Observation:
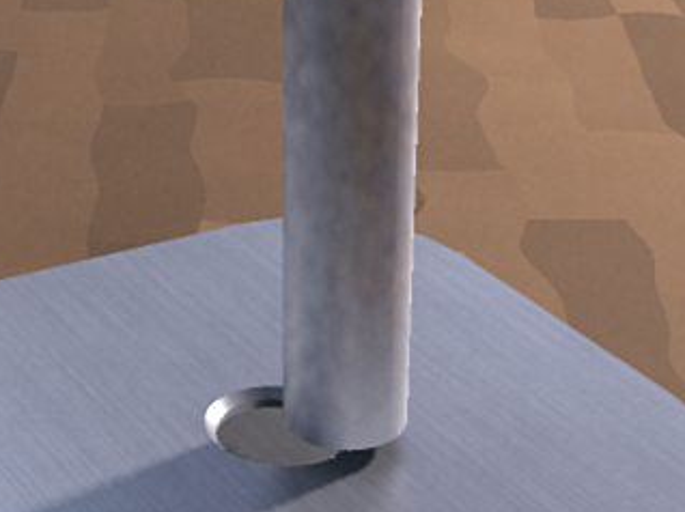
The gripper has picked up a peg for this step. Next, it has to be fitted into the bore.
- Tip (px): (344, 417)
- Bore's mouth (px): (280, 424)
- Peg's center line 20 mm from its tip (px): (348, 203)
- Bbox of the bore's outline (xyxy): [216, 391, 344, 460]
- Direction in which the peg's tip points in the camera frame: [0.05, 0.88, 0.46]
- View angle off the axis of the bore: 58 degrees
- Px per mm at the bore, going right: 11.7
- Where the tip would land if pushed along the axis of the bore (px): (343, 431)
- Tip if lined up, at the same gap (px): (281, 411)
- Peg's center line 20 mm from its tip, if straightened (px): (364, 206)
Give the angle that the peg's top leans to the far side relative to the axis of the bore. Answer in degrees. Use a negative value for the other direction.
+1
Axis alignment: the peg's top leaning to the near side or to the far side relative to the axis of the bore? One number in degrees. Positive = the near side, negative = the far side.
-1
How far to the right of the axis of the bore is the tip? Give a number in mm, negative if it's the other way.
+5
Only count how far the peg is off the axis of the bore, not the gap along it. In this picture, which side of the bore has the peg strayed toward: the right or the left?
It has strayed toward the right.
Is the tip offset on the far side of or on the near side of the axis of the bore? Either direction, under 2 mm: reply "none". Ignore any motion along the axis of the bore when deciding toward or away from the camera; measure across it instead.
none
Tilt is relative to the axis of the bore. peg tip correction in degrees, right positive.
-4
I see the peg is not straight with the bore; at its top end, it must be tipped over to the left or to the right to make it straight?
It must be tipped to the right.
